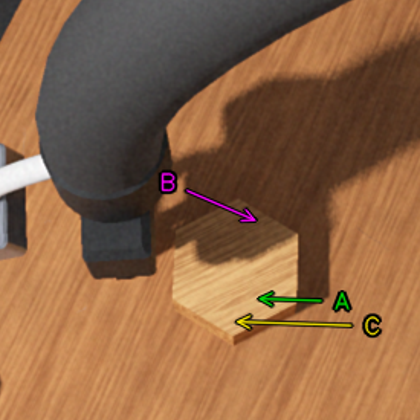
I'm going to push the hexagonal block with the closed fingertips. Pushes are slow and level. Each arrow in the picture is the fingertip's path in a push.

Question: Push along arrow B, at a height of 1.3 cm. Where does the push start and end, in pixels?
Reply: From [186, 190] to [254, 220]

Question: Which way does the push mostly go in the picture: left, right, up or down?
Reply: right

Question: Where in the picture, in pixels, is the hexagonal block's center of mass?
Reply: [235, 272]

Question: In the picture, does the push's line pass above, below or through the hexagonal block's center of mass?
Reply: Above it

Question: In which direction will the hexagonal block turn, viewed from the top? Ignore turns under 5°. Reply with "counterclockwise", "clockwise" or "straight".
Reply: clockwise
